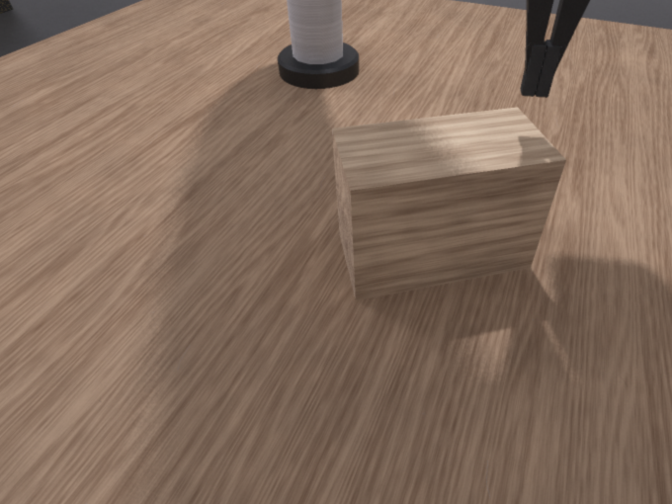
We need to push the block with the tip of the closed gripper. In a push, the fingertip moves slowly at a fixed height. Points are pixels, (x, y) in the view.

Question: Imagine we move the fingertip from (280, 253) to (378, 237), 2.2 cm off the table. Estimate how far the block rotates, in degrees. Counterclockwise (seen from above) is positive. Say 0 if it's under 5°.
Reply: 0
